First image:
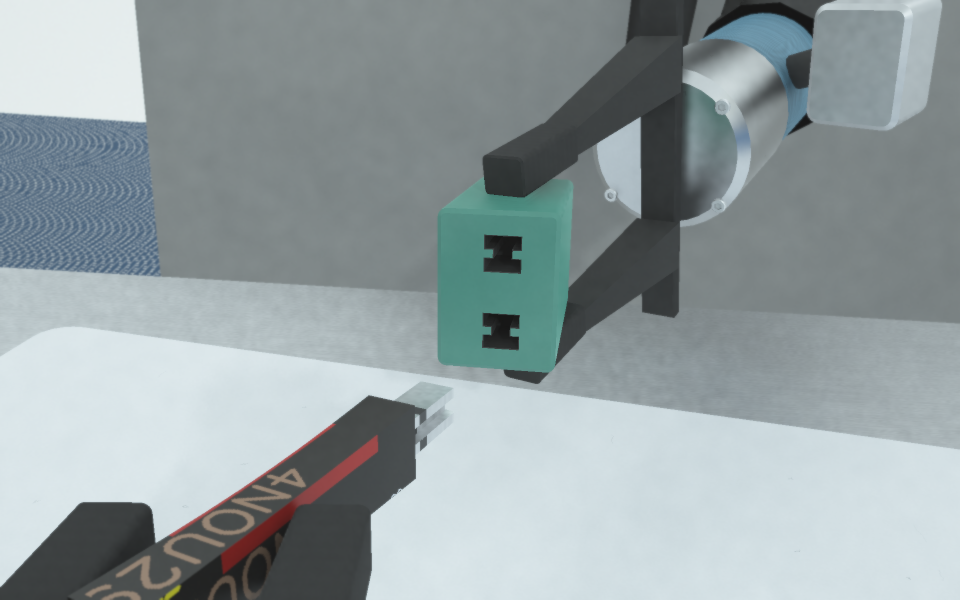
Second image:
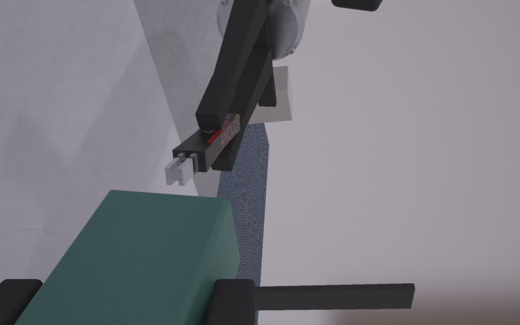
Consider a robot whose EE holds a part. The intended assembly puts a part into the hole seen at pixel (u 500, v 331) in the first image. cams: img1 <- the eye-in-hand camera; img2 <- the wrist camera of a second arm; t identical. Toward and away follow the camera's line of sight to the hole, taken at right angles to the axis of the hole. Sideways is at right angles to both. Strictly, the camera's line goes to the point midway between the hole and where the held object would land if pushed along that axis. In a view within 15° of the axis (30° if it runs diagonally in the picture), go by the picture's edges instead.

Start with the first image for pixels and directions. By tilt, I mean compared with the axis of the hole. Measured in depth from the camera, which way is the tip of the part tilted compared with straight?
Toward the camera
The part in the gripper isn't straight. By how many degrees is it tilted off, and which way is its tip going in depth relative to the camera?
7.9°, tip toward the camera
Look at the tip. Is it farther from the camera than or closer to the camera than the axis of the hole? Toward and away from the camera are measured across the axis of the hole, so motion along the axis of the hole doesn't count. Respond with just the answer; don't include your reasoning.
Farther
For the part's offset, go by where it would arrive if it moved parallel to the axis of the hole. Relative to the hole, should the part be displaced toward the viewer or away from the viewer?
Toward the viewer
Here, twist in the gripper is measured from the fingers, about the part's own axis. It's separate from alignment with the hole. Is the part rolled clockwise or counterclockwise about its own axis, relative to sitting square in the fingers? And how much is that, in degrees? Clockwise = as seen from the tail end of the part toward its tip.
0.5° counterclockwise
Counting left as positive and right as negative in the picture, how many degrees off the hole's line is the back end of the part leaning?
14.5°
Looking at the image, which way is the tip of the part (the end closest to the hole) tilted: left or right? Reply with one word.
right
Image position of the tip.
[438, 400]
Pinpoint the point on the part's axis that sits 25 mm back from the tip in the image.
[362, 460]
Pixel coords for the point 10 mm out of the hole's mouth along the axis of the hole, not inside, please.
[494, 346]
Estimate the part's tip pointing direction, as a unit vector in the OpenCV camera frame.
[0.43, -0.27, 0.86]
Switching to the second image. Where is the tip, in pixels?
[174, 177]
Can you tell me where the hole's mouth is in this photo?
[149, 220]
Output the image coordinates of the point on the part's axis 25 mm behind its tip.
[196, 153]
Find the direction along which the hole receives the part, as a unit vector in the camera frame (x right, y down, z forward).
[-0.20, 0.61, -0.77]
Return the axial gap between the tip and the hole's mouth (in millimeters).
29
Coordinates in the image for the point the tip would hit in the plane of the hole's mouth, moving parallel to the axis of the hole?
[141, 236]
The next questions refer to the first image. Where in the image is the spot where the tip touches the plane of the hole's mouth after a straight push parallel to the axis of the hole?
[465, 349]
